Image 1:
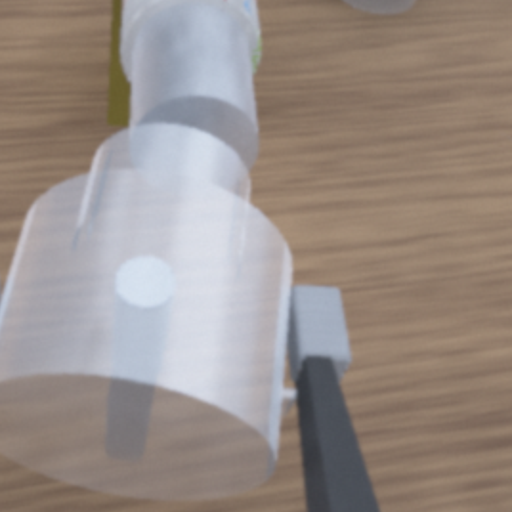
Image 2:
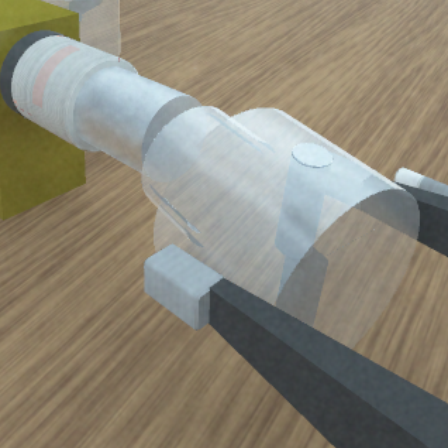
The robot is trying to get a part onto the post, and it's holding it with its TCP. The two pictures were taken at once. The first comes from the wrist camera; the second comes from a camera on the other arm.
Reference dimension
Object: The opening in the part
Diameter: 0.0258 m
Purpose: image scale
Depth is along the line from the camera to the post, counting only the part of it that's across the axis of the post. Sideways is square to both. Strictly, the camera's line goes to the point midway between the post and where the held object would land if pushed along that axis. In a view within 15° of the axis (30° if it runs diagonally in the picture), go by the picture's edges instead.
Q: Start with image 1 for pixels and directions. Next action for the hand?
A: Tilt the part's tail end 9 degrees to the right and 6 degrees toward the viewer, pivoting on its leading end. Move the part 4.6 mm to the right and 0.7 mm away from the viewer. Then guide it straight on.
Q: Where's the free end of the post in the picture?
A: [194, 149]
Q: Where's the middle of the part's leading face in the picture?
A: [171, 180]
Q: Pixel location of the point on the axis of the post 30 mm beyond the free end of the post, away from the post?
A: [198, 263]
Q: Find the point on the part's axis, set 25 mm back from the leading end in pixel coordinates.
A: [150, 289]
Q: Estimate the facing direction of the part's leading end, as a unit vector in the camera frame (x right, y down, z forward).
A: [0.16, -0.85, 0.51]
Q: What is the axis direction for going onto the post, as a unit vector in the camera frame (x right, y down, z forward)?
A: [0.01, -0.79, 0.61]
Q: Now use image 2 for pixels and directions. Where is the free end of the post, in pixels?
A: [175, 139]
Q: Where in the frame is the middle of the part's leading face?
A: [188, 156]
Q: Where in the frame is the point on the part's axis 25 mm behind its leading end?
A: [250, 209]
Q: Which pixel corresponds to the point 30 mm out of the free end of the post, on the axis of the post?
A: [259, 179]
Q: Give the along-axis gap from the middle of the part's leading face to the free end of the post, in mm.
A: 9.5
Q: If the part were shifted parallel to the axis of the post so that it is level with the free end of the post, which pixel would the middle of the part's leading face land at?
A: [163, 144]
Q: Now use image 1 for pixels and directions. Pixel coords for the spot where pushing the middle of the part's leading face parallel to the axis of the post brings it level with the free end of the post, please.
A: [170, 147]
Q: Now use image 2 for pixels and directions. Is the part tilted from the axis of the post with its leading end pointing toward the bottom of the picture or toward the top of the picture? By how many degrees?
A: 11 degrees up
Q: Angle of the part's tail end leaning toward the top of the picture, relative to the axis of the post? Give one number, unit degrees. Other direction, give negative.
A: -11
